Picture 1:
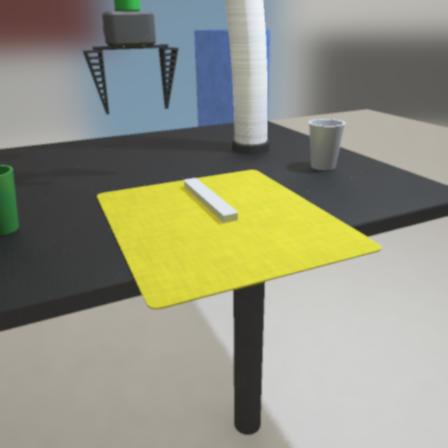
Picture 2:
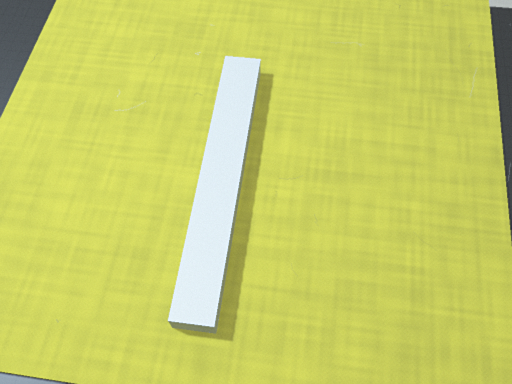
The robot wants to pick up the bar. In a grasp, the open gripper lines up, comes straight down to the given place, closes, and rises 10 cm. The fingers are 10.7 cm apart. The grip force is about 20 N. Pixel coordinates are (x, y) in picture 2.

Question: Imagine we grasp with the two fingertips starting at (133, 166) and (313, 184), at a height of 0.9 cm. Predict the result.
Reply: It's held firmly, and lifts cleanly.
